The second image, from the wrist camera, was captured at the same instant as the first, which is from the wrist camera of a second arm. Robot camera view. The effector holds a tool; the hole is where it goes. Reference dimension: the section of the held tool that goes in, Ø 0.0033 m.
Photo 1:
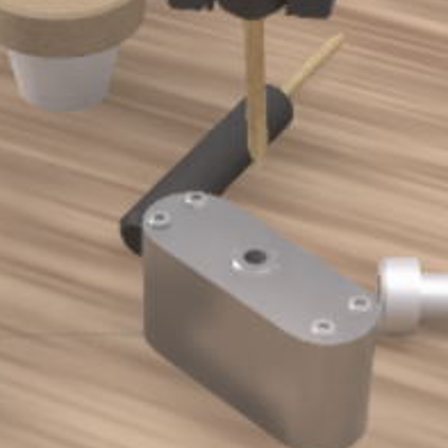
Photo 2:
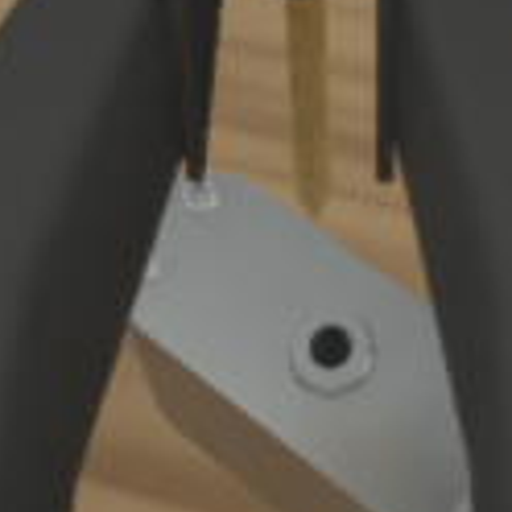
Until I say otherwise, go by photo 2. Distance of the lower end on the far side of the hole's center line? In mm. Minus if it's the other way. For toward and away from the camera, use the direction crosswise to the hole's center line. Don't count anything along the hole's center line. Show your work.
Photo 2: lower end at (314, 220), hole at (330, 346)
Photo 1: lower end at (258, 168), hole at (255, 257)
Let g be the gap along the axis, d the offset away from photo 2's camera, and s the offset to the right in photo 2
s ≈ 0.3 mm
In photo 2 it looks 11.0 mm out along the axis: 0.38 g + 0.92 d = 11.0
In photo 1 it looks 15.7 mm out along the axis: 0.78 g - 0.62 d - 0.03 s = 15.7
Solving: g = 22.3 mm, d = 2.7 mm
=> +2.7

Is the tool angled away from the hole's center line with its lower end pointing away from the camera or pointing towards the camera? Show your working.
If it were straight, the tool would be seen about 27° from end-on
It's seen about 34° from end-on
Its top leans 34 - 27 = 7° away from the camera, so its lower end points towards the camera
=> Towards

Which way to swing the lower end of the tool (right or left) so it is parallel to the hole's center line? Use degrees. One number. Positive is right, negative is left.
+4
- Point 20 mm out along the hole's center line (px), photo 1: (259, 170)
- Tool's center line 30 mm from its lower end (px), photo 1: (254, 35)
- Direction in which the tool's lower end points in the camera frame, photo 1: [0.05, 0.71, 0.70]
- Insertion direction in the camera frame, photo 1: [-0.01, 0.79, 0.62]
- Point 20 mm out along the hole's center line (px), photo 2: (317, 258)
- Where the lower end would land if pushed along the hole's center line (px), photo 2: (329, 320)
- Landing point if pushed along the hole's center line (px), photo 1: (254, 265)
